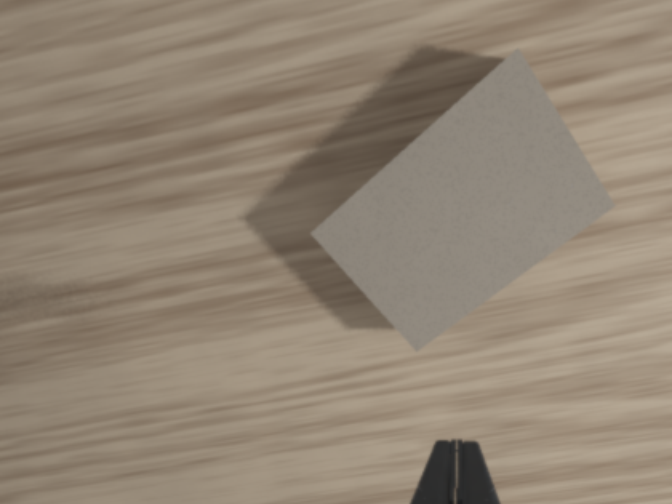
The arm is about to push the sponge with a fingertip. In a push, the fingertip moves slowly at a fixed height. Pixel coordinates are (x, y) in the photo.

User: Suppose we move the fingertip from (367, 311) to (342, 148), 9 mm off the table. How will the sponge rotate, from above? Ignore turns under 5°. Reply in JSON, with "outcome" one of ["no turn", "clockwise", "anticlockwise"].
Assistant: {"outcome": "clockwise"}
